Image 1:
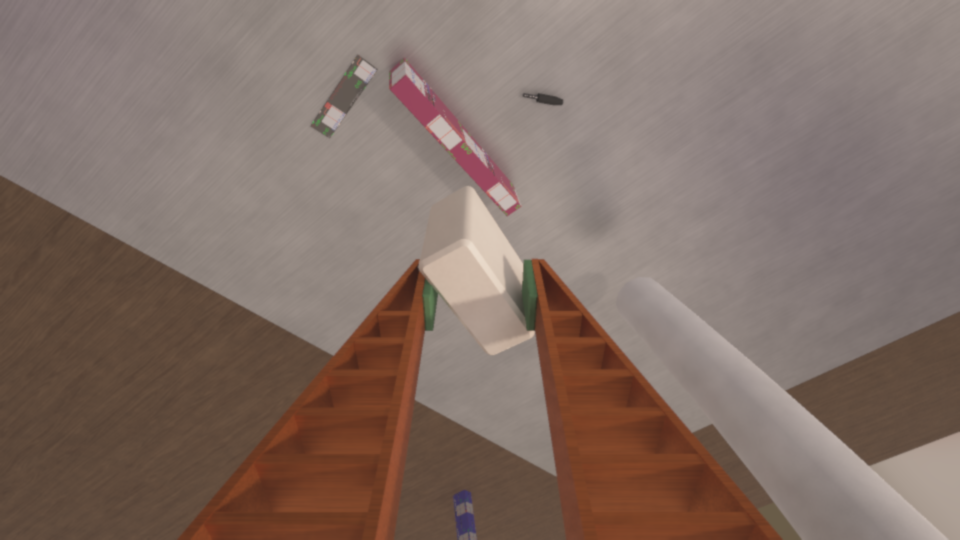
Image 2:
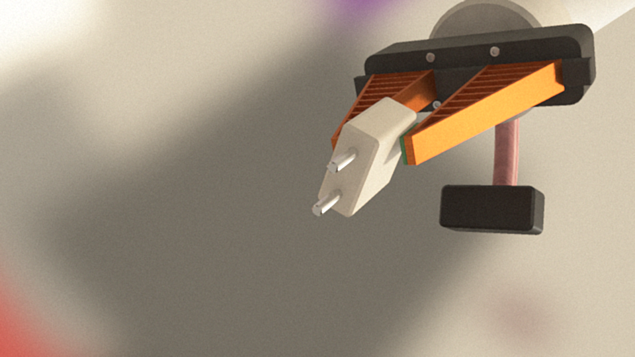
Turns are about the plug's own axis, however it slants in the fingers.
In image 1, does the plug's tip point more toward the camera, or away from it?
away
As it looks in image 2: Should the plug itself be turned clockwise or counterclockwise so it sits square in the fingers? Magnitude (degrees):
31 degrees counterclockwise
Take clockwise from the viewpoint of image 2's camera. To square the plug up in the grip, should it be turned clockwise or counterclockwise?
counterclockwise
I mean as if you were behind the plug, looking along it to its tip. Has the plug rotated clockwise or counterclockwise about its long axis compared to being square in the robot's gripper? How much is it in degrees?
31 degrees counterclockwise
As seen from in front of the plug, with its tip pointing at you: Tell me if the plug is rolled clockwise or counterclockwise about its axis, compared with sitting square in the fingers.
clockwise
